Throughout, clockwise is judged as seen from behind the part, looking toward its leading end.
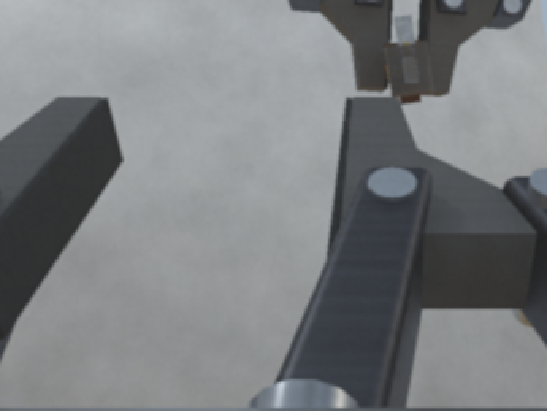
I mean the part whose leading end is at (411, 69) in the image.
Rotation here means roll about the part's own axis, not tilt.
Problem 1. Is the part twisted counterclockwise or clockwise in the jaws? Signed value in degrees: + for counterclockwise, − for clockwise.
-13
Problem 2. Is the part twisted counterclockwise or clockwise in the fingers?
clockwise
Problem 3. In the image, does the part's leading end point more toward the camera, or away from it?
toward
